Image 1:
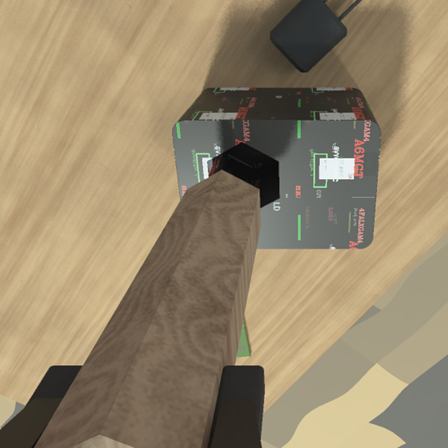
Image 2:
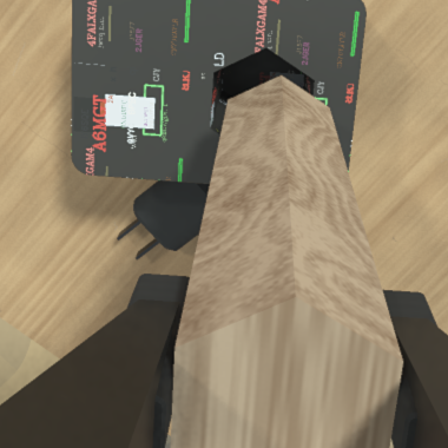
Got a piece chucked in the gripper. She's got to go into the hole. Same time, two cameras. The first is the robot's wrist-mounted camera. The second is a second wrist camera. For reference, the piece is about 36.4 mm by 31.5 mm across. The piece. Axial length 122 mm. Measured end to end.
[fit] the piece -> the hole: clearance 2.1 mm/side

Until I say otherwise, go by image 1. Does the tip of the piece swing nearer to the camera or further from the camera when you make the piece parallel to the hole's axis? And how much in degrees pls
nearer, 1.7°
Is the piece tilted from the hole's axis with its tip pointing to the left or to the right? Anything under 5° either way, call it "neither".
neither
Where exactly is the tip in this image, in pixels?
[224, 208]
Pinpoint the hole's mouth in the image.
[244, 180]
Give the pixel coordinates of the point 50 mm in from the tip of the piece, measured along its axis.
[199, 274]
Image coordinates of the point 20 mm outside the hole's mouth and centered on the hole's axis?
[238, 198]
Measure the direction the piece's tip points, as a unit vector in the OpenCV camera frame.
[0.01, -0.37, 0.93]
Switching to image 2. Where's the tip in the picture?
[276, 131]
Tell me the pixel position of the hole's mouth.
[262, 104]
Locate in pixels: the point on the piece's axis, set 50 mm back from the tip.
[278, 197]
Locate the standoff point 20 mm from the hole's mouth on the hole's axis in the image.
[261, 119]
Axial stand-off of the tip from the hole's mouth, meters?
0.0301 m
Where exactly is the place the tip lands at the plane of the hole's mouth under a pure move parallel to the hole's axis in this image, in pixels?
[276, 107]
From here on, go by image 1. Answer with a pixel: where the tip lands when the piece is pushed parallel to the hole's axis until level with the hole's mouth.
[234, 179]
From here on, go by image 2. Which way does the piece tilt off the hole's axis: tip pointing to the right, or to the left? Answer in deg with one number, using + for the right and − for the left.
-0.1
